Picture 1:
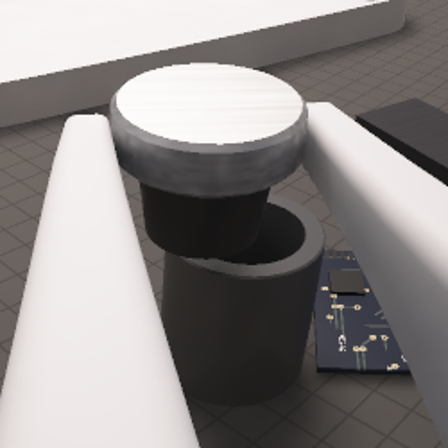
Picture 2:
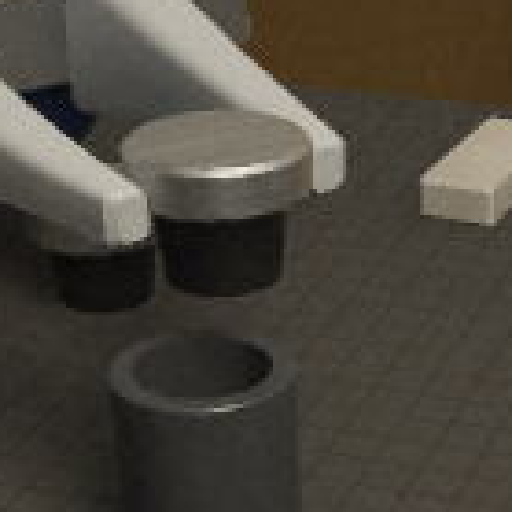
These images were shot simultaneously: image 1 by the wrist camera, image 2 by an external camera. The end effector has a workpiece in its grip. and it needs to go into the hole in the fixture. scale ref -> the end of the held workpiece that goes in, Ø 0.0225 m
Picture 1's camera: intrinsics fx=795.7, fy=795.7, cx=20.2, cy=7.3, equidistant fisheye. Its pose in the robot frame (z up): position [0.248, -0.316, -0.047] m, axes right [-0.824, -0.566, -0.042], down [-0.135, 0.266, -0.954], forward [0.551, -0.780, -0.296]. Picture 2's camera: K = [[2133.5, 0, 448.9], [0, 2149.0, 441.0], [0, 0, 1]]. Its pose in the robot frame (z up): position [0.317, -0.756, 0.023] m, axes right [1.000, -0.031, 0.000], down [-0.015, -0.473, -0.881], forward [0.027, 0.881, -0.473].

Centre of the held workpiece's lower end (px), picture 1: (202, 225)
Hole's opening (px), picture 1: (246, 229)
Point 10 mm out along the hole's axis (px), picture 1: (250, 184)
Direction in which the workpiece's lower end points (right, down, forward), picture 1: [0.05, 0.95, 0.31]
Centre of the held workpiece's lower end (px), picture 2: (224, 274)
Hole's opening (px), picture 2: (202, 367)
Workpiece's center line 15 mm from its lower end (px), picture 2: (219, 189)
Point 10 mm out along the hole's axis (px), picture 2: (198, 311)
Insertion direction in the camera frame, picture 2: [0.00, 0.88, 0.47]
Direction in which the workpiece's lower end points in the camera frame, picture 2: [0.01, 0.89, 0.46]
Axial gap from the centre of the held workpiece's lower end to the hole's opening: 9.4 mm
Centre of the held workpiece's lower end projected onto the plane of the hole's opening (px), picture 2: (226, 325)
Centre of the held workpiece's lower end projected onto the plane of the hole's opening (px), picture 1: (198, 269)
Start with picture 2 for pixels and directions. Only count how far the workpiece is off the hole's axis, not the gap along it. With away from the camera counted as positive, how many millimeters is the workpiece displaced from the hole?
15.7 mm
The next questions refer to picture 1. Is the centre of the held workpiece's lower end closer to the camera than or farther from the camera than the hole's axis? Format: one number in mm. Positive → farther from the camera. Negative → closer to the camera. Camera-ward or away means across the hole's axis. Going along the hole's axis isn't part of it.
-14.2
